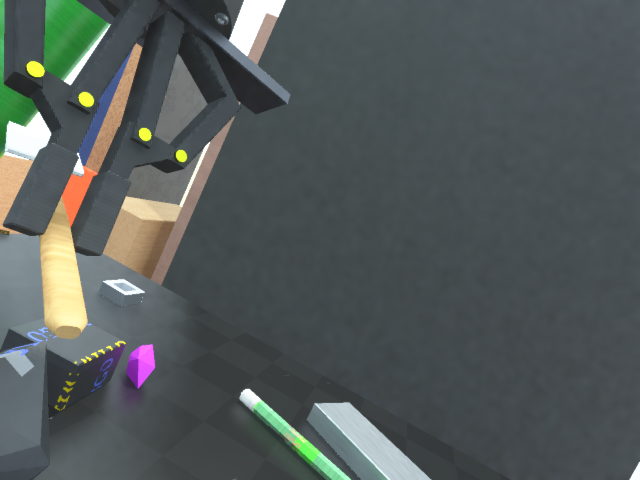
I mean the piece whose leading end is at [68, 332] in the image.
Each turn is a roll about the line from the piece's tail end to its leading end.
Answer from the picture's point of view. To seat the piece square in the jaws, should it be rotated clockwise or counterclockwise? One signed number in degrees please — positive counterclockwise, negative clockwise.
-8
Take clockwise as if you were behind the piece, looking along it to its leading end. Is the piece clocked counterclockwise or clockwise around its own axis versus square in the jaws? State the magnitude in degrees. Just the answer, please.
8° clockwise
